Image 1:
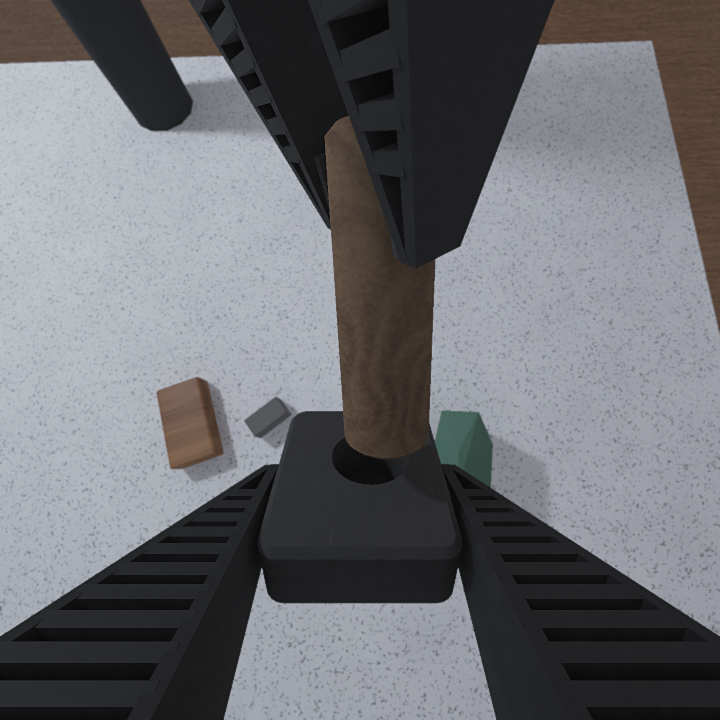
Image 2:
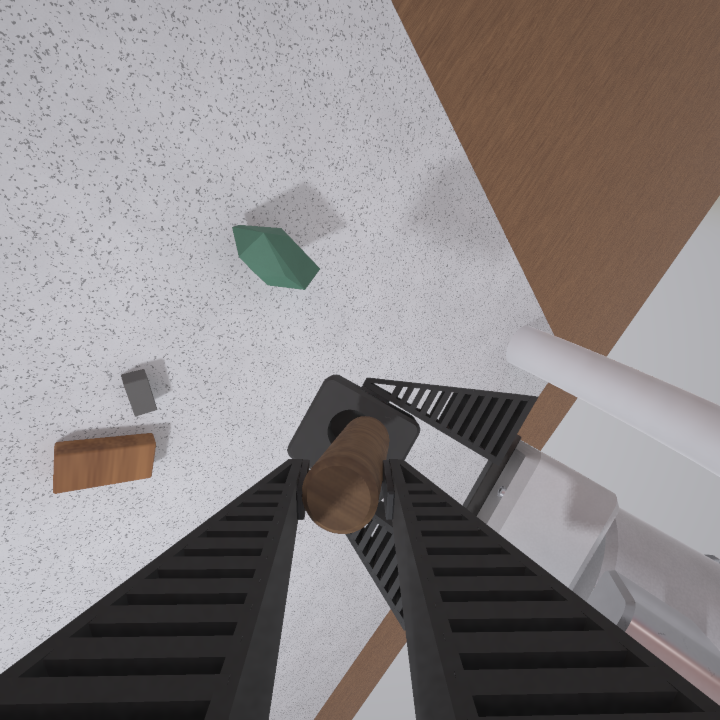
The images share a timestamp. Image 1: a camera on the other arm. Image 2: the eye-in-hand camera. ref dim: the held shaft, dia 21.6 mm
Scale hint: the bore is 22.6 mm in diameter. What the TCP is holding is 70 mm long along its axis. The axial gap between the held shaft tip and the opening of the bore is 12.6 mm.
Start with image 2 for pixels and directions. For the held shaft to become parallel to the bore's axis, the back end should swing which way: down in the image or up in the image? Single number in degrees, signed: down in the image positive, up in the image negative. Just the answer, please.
0.4
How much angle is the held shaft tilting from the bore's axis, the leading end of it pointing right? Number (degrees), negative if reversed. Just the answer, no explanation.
5.4
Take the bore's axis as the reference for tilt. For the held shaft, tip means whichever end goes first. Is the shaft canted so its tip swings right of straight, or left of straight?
Right
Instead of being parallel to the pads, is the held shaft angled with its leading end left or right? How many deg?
9.2° right
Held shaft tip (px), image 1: (386, 438)
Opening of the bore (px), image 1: (370, 455)
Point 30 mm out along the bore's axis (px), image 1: (371, 365)
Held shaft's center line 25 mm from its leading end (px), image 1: (385, 348)
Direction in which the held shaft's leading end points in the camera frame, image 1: [0.04, 0.92, 0.38]
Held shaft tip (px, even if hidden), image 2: (366, 438)
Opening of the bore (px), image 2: (350, 432)
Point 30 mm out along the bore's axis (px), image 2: (345, 448)
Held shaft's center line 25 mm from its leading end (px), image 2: (359, 453)
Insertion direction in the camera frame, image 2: [0.03, -0.02, 1.00]
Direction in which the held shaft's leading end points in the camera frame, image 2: [0.13, -0.01, 0.99]
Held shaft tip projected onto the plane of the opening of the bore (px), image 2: (366, 432)
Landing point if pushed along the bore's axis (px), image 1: (384, 473)
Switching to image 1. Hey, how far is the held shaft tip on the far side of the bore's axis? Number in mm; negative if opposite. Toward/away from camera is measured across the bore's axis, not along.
-7
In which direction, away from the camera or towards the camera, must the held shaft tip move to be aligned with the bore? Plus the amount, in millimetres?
7 mm away
